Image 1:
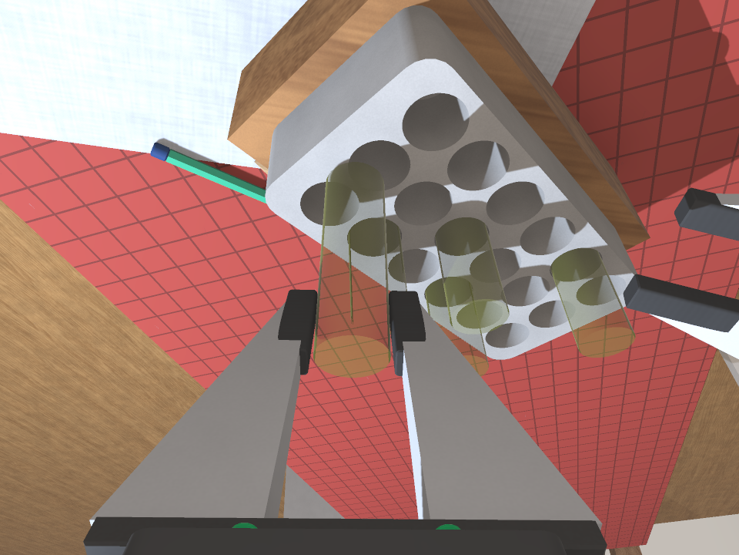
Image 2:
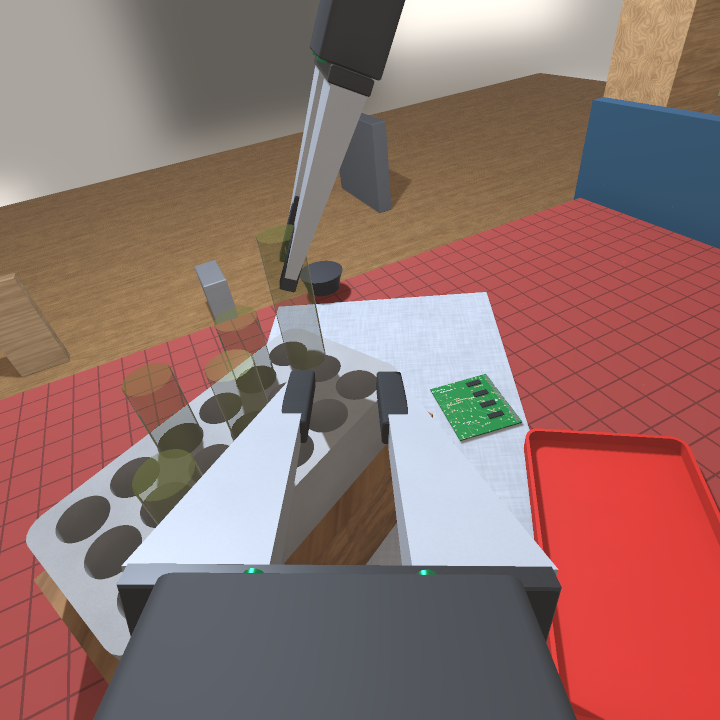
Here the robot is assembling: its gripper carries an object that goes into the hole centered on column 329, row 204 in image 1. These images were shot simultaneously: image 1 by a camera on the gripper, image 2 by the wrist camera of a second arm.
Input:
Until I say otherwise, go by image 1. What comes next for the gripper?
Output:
Swing the object's back end 2° right, pivoting on its tip. Move the object 11.4 mm left and 13.0 mm to the far side. Then slide it straight in.
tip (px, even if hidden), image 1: [355, 184]
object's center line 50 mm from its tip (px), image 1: [353, 270]
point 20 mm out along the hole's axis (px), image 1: [329, 236]
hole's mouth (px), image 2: [288, 353]
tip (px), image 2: [307, 358]
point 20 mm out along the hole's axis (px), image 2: [281, 330]
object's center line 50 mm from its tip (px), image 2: [292, 293]
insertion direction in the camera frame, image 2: [0.12, 0.76, 0.64]
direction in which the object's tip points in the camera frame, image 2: [0.12, 0.79, 0.61]
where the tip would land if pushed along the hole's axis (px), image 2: [307, 360]
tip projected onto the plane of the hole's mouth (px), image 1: [354, 181]
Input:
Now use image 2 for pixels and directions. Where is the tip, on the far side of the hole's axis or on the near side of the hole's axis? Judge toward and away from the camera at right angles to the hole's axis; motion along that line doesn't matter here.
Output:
near side
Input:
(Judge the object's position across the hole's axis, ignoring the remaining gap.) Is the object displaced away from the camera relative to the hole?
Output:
No
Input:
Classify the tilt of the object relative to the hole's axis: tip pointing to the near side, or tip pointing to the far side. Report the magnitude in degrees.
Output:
near side, 2°
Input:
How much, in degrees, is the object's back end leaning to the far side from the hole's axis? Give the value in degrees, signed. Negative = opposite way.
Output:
2
